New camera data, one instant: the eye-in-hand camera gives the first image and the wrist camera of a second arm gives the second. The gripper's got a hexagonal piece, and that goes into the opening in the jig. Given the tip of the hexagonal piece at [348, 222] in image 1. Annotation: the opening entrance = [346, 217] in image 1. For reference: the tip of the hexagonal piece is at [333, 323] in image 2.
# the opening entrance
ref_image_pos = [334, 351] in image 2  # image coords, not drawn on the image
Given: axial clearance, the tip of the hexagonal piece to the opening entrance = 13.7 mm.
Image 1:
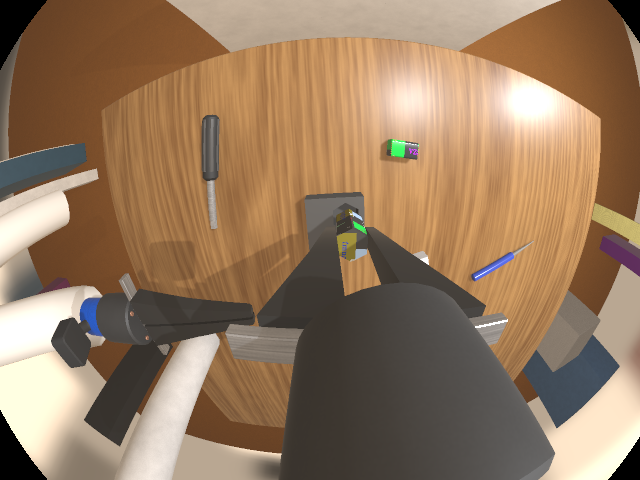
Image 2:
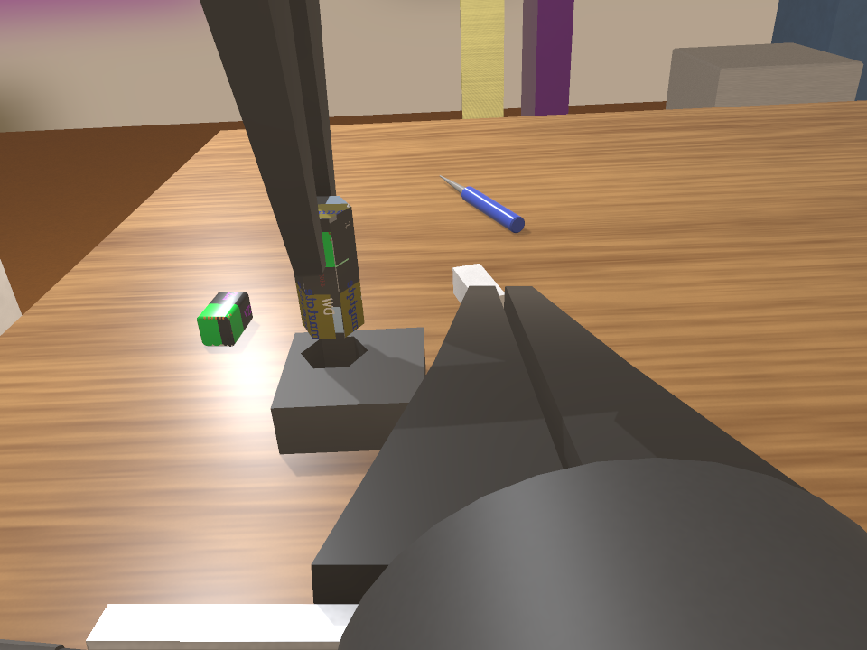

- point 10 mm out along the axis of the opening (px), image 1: [346, 220]
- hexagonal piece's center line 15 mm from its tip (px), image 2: [329, 293]
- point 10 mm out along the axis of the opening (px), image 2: [331, 332]
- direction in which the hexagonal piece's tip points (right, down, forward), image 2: [0.04, 0.85, 0.52]
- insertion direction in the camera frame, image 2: [0.04, 0.87, 0.49]
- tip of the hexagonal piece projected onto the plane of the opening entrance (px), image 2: [337, 350]
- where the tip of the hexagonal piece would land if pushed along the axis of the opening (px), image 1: [347, 218]
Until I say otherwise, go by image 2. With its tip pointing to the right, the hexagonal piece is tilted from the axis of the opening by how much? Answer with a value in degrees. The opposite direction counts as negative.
0
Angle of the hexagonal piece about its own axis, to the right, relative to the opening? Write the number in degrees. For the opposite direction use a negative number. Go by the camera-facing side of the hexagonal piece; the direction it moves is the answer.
-4
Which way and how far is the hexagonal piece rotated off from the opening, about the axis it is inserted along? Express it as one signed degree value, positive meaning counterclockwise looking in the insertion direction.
-4°
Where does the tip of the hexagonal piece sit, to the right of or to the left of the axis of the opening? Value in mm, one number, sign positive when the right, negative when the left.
1.2
